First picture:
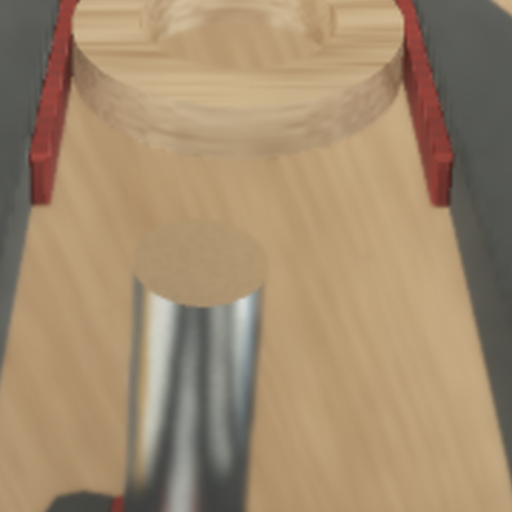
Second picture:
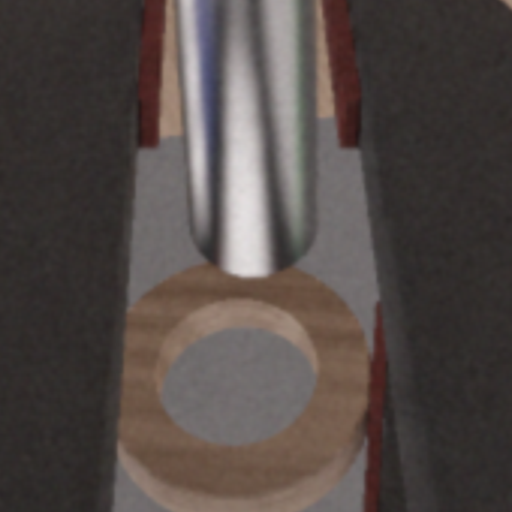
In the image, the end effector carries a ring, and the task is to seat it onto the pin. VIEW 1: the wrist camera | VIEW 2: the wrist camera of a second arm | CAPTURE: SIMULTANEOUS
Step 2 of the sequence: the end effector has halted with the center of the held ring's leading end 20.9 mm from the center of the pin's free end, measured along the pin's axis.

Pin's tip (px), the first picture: (200, 261)
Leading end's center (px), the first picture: (237, 69)
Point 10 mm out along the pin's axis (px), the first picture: (206, 166)
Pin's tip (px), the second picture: (253, 221)
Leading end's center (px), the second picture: (236, 369)
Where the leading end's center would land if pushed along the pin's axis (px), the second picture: (229, 236)
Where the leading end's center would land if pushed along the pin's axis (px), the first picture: (224, 276)

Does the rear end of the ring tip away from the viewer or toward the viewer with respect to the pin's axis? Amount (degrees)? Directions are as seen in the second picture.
0°

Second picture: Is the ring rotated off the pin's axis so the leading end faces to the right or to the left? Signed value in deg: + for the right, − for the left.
-3

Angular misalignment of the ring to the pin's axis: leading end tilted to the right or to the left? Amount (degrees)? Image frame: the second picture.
Left, 3°

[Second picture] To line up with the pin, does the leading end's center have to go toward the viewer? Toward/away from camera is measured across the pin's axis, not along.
No

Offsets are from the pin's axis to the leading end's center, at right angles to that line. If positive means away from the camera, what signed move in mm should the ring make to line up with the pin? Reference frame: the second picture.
+1.6 mm
